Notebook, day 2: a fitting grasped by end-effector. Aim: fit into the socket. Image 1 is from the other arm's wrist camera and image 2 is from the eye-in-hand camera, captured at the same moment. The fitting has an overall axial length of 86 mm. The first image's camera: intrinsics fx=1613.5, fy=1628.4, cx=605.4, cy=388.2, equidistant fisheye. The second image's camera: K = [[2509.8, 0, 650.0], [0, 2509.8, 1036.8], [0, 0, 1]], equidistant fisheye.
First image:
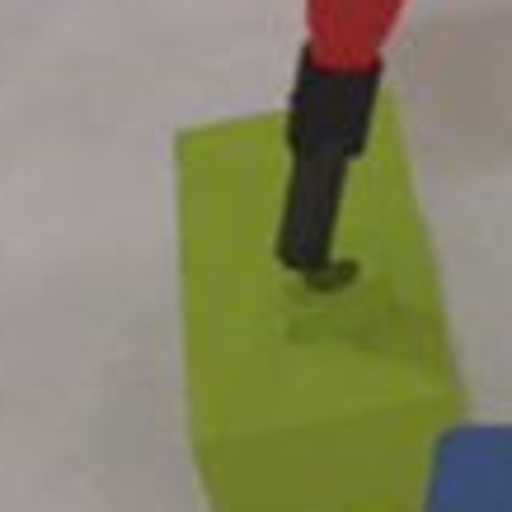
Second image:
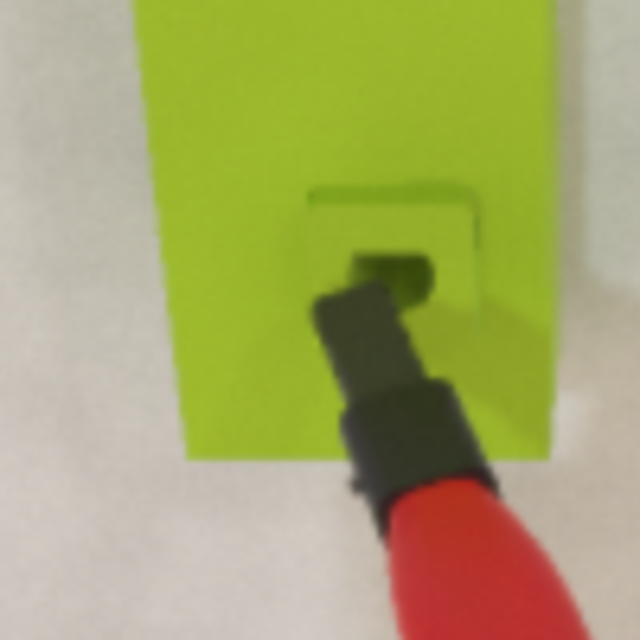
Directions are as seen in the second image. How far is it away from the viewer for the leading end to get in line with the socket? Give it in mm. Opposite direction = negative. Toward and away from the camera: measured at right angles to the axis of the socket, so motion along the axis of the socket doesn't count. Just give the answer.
-1.1

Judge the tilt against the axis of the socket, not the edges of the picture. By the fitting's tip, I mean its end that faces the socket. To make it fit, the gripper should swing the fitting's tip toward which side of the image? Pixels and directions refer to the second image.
Right

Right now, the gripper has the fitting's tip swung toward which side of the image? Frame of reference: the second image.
Left

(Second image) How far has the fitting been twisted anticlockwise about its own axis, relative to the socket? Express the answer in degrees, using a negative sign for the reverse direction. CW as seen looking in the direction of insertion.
9

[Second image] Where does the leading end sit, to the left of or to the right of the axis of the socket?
Left
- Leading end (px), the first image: [301, 256]
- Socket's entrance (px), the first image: [330, 272]
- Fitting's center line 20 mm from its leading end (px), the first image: [328, 121]
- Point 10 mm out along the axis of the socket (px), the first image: [317, 209]
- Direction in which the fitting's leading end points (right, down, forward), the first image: [-0.27, 0.71, 0.65]
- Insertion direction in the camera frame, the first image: [0.05, 0.69, 0.72]
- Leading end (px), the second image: [350, 306]
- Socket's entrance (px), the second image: [392, 277]
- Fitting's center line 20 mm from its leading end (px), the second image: [409, 442]
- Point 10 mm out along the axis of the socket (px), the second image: [380, 343]
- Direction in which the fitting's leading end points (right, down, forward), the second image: [-0.31, -0.72, 0.62]
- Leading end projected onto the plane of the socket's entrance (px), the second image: [355, 282]
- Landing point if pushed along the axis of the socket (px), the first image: [306, 279]

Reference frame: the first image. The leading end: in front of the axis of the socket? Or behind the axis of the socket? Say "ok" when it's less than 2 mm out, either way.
ok

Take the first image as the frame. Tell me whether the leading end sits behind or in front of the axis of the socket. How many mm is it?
In front, 0.3 mm
